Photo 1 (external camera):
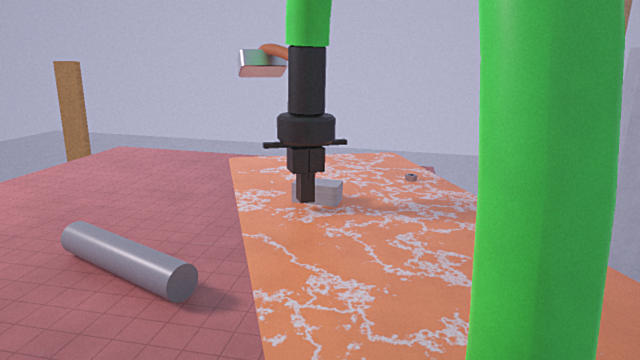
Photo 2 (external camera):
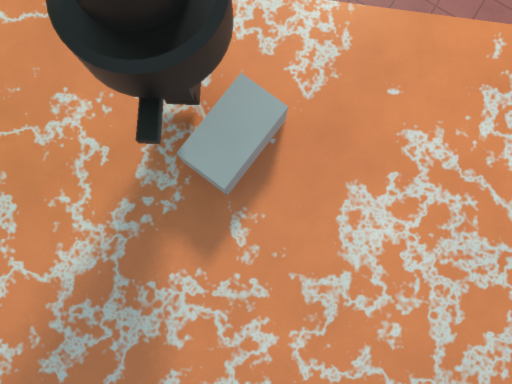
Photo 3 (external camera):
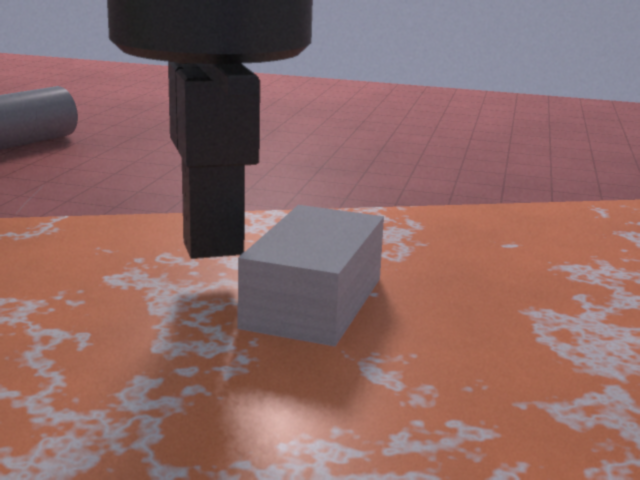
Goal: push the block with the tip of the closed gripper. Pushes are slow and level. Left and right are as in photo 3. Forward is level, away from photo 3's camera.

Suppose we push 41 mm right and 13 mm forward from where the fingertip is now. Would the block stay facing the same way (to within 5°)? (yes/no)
no
